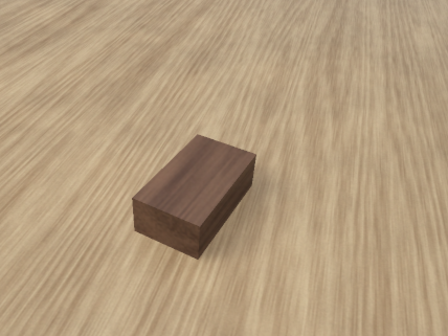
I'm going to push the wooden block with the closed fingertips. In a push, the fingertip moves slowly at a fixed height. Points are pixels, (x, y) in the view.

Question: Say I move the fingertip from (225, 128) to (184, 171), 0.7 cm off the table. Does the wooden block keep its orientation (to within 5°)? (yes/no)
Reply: no
